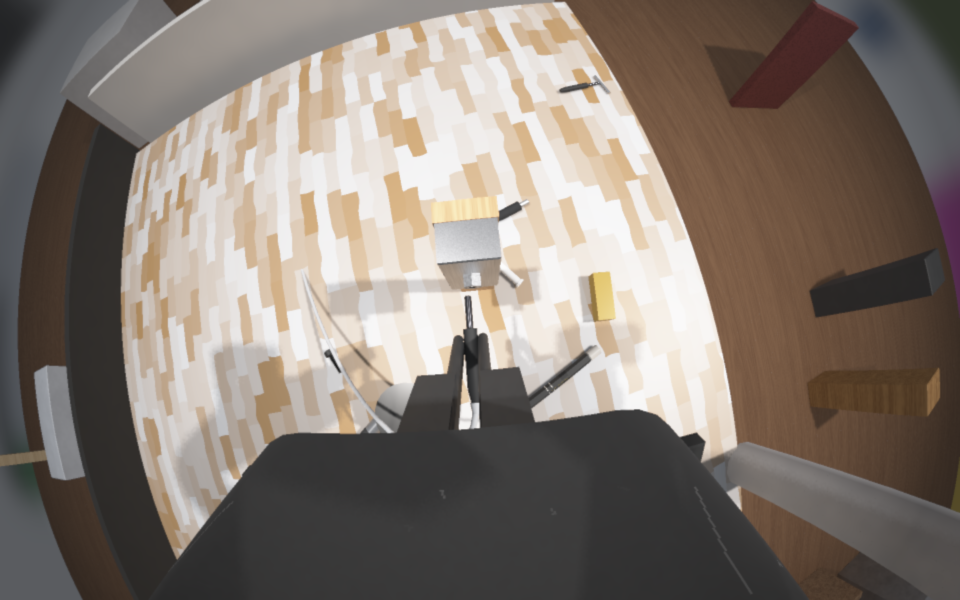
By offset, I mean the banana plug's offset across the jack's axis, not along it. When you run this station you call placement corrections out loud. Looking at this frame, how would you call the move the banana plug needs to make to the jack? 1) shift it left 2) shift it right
2
